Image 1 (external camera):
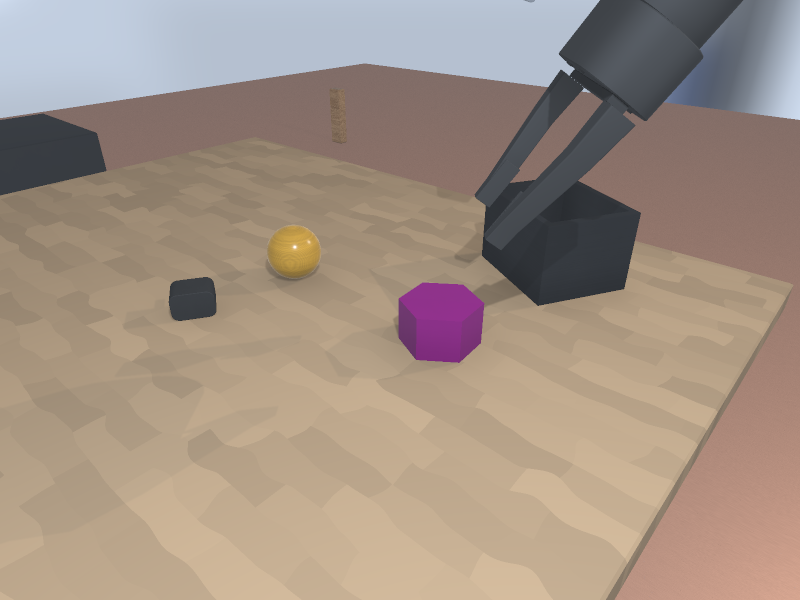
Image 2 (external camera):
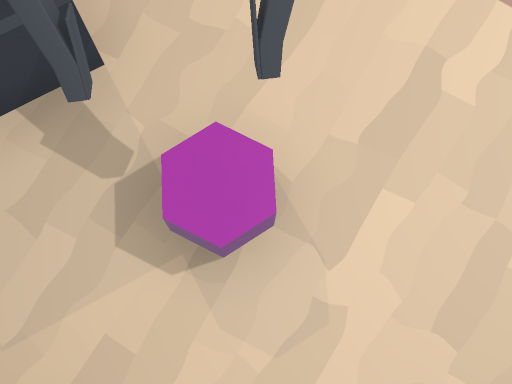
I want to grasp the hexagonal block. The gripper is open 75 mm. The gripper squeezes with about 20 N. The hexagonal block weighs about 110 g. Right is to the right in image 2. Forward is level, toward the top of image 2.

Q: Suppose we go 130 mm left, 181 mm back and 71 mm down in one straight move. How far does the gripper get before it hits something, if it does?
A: About 218 mm
